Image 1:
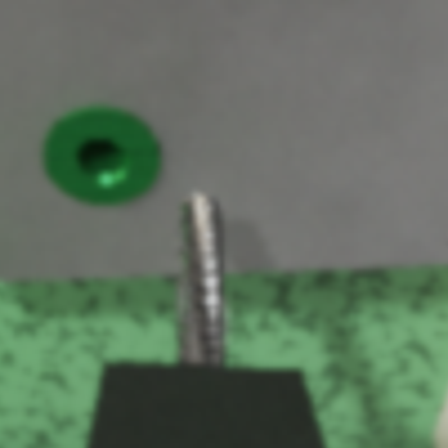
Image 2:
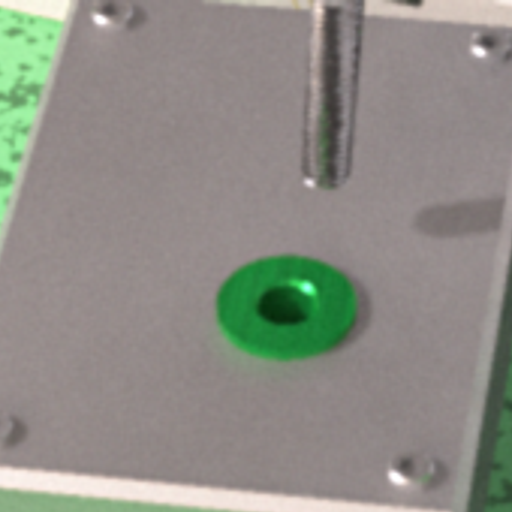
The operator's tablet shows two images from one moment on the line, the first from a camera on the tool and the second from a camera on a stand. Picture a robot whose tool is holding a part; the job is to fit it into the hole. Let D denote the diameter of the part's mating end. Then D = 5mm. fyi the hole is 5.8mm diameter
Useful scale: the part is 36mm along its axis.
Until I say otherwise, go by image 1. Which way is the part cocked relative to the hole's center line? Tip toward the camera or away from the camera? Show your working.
Tip at [200, 208]
20 mm back along its center line: [201, 351]
If it were straight, that would be at [197, 341]
The difference has a component of 9.6 px away from the camera
At about 7.19 px/mm, that's 9.6 / 7.19 = 1.3 mm
Its tail end leans asin(1.3 / 20) = 4° that way, so its tip points toward the camera
Answer: Toward
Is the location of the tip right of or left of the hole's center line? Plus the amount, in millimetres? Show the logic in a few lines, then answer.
Tip at [200, 208], hole at [101, 160]
Gap along the axis ≈ 6.7 mm
Pushed straight in, it lands at [201, 171]
Its miss has a component of 100.5 px right
Scale that way ≈ 8.73 px/mm
Offset = 100.5 / 8.73 = 11.5 mm
Answer: Right, 11.5 mm
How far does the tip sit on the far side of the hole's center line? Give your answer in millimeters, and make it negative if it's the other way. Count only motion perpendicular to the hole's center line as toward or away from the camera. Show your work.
Image 1: tip at [200, 208], hole at [101, 160]
Image 2: tip at [325, 174], hole at [286, 302]
Let g be the gap along the axis, d the offset away from image 1's camera, and s the offset to the right in image 1
s ≈ 11.5 mm
In image 1 it looks 4.0 mm out along the axis: 0.62 g + 0.78 d - 0.05 s = 4.0
In image 2 it looks 12.2 mm out along the axis: 0.74 g - 0.22 d + 0.64 s = 12.2
Solving: g = 6.7 mm, d = 0.5 mm
Answer: +0.5
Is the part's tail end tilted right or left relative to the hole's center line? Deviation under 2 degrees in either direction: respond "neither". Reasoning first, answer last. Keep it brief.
Tip at [200, 208]
20 mm back along its center line: [201, 351]
If it were straight, that would be at [197, 341]
The difference has a component of 4.5 px right
At about 10.2 px/mm, that's 4.5 / 10.2 = 0.4 mm
Its tail end leans asin(0.4 / 20) = 1° that way, so its tip points left
Answer: neither
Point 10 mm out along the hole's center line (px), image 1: [94, 217]
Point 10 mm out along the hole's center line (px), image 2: [284, 223]
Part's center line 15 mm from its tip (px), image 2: [335, 50]
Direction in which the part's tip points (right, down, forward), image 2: [-0.06, 0.62, 0.78]
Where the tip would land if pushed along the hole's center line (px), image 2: [326, 227]
